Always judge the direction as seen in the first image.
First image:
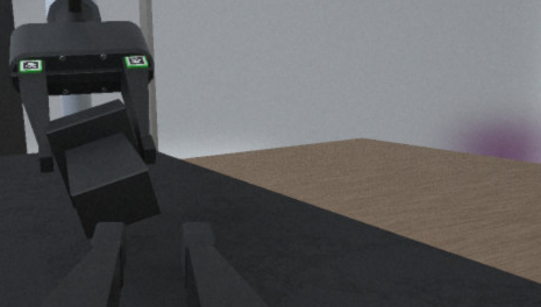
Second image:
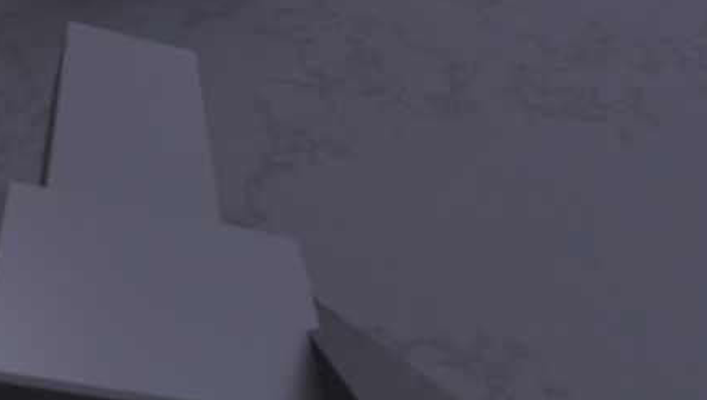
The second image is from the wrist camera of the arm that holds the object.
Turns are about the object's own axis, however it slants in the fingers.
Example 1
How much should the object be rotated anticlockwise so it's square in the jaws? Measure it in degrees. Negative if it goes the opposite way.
-15
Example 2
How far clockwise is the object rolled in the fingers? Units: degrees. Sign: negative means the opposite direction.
-15
